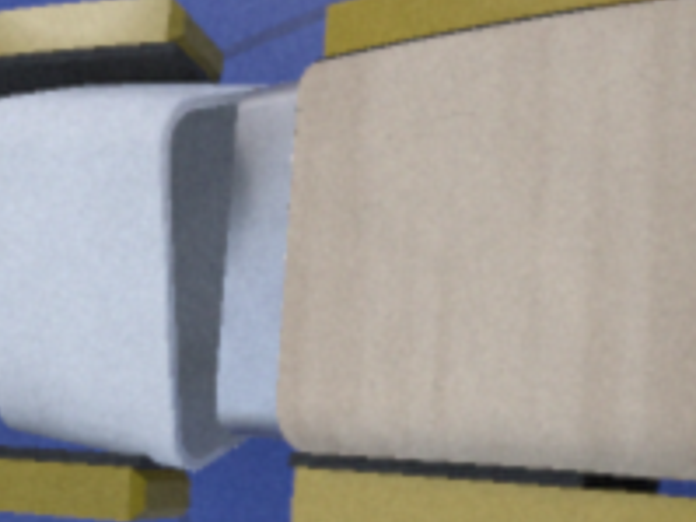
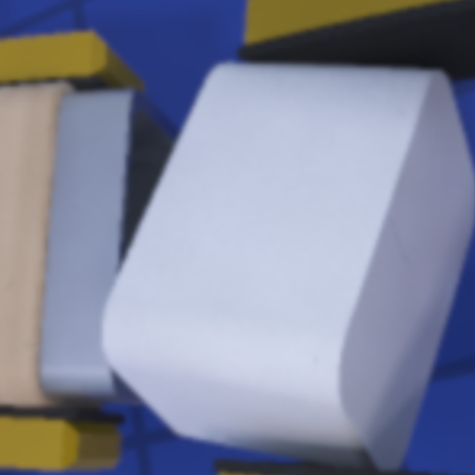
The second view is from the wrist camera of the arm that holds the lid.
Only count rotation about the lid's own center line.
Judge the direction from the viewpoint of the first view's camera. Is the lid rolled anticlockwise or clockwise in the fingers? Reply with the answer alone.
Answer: anticlockwise

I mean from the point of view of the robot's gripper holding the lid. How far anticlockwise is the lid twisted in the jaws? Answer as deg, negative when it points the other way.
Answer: -22.3

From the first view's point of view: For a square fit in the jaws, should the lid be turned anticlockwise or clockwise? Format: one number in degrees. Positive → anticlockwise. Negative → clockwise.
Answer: -22.3

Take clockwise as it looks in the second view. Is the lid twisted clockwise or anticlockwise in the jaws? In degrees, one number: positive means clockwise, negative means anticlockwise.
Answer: 22.3
